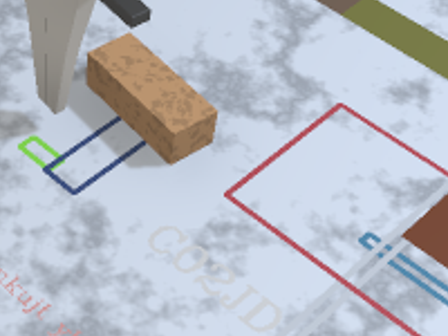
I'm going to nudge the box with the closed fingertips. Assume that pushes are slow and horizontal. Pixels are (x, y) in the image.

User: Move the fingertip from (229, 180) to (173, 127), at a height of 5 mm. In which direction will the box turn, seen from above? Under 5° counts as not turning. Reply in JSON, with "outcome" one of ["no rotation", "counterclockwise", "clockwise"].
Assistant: {"outcome": "no rotation"}
